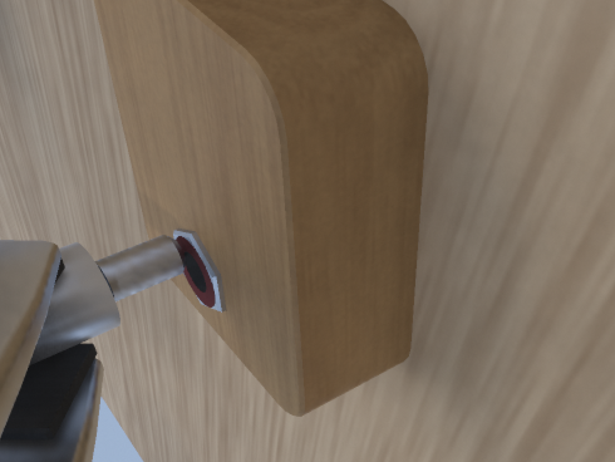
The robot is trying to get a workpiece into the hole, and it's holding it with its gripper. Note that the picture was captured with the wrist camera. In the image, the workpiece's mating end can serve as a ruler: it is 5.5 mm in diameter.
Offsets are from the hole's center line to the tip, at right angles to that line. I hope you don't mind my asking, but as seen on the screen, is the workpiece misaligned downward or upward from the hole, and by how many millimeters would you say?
Upward, 3.2 mm
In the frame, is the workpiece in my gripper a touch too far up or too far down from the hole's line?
up
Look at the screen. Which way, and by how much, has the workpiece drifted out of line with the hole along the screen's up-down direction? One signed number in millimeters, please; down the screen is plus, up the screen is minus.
-3.2 mm
